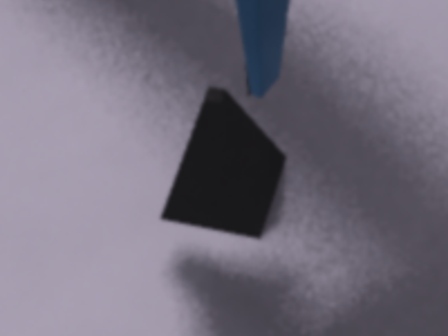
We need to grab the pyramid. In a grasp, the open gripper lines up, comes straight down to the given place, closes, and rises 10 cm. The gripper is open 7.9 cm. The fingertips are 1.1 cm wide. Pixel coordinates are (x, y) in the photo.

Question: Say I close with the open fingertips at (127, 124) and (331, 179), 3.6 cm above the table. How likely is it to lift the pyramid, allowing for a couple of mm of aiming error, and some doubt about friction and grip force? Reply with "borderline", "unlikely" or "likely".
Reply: likely
